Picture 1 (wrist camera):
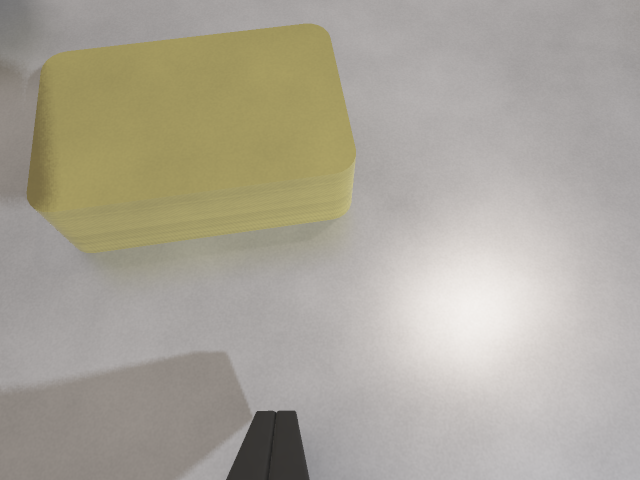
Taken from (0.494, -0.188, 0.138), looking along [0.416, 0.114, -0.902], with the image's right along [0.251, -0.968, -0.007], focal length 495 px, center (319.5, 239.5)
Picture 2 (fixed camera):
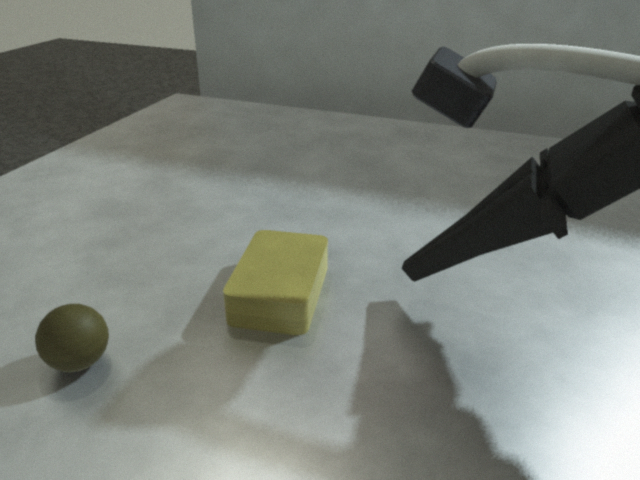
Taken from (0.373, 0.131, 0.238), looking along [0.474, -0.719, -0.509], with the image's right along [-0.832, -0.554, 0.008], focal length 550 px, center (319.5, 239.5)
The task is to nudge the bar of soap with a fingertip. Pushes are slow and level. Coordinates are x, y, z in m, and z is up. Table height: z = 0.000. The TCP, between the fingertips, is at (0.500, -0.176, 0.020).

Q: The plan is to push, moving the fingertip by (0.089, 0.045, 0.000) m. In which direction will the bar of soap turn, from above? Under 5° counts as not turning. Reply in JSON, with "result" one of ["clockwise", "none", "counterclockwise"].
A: {"result": "counterclockwise"}

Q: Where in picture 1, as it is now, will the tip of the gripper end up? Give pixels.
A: (220, 95)

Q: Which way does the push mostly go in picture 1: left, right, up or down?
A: up

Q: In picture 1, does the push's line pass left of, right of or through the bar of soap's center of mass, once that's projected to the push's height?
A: Right of it

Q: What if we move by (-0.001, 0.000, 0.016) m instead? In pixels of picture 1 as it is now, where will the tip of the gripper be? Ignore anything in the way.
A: (270, 430)

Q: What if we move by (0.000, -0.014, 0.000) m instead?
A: (341, 450)
